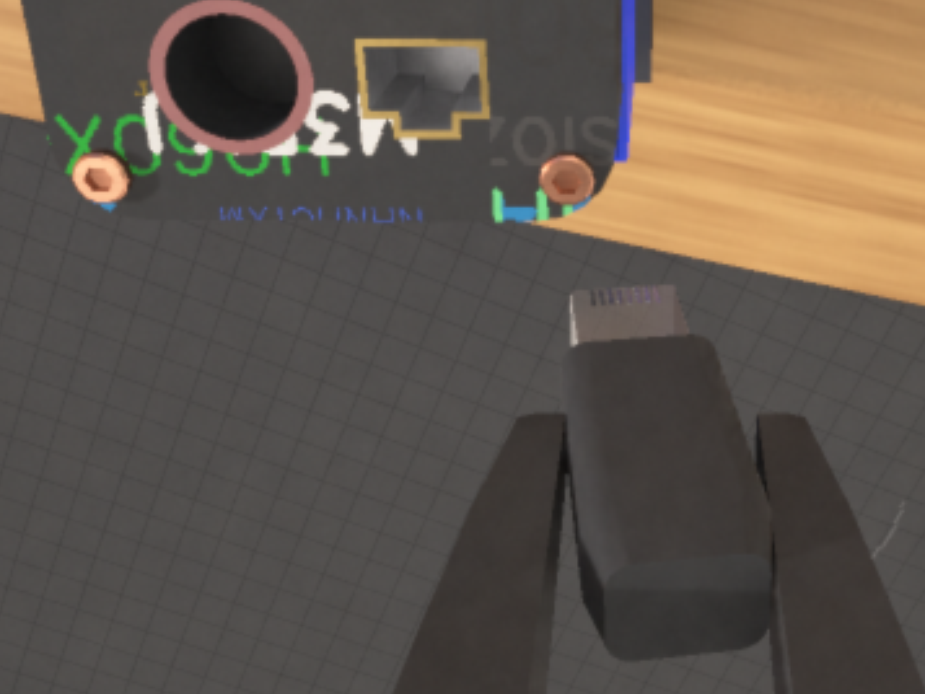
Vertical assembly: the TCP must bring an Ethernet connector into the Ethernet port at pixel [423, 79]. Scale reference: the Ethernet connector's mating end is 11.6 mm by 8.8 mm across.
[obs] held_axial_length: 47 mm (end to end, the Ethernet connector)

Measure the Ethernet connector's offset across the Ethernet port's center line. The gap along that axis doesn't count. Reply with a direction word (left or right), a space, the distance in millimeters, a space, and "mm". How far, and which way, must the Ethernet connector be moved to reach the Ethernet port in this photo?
left 28 mm
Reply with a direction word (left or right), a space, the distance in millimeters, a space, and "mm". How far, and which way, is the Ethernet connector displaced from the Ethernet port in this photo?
right 28 mm
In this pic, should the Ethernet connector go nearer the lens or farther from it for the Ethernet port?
Nearer
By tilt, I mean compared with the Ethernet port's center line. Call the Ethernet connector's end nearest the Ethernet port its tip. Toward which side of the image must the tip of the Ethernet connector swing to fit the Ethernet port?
Right
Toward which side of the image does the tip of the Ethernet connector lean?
Left
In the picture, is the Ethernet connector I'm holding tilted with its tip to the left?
Yes
